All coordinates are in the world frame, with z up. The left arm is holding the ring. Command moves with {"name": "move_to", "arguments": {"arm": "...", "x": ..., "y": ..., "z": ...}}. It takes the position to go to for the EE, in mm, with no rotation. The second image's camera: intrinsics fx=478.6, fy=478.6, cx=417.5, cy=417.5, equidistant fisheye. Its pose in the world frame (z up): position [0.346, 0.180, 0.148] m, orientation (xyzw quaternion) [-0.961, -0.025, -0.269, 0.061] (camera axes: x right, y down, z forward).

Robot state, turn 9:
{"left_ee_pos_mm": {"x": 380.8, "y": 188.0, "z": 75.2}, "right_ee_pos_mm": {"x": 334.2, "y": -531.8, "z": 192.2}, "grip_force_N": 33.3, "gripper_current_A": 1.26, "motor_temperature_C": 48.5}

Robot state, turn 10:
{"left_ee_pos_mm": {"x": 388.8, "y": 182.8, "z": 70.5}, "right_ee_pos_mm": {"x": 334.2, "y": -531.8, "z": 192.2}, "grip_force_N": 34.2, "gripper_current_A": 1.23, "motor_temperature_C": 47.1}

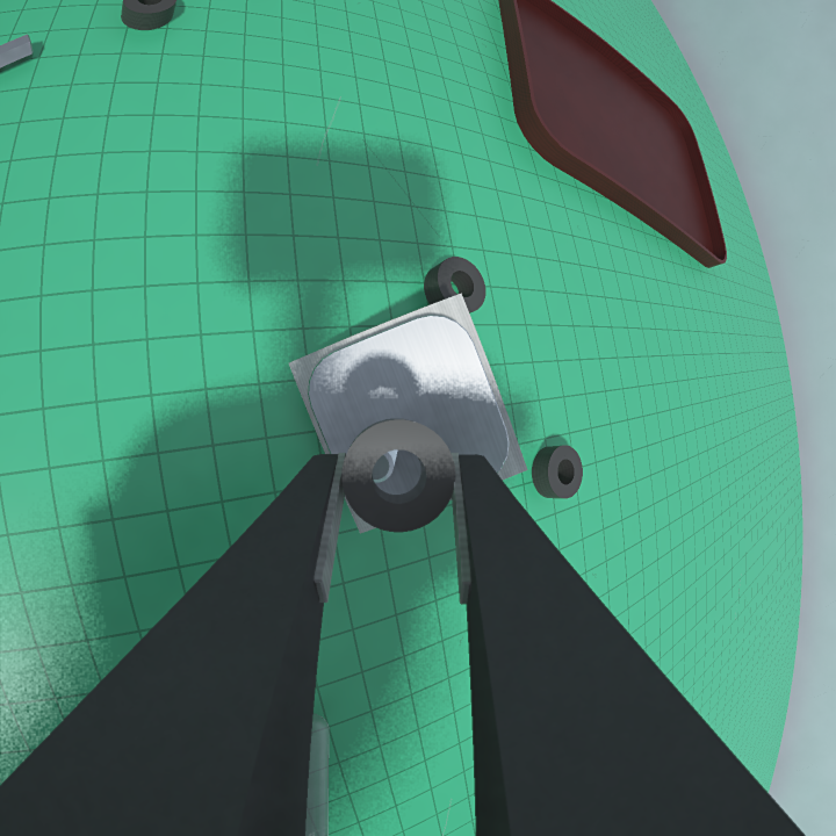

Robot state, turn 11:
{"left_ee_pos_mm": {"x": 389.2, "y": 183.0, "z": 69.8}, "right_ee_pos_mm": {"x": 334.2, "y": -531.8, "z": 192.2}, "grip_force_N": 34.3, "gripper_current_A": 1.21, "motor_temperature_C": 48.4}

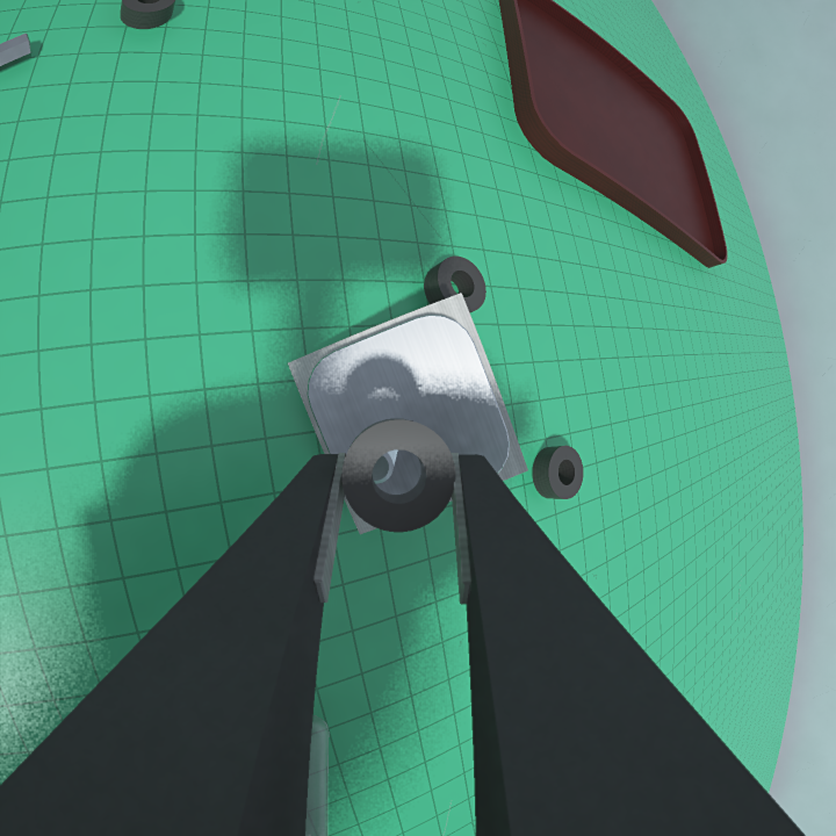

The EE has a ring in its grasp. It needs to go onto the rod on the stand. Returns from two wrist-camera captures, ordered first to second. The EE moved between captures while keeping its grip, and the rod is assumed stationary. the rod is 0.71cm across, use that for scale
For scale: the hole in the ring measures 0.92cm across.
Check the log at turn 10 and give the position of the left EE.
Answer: {"x": 388.8, "y": 182.8, "z": 70.5}
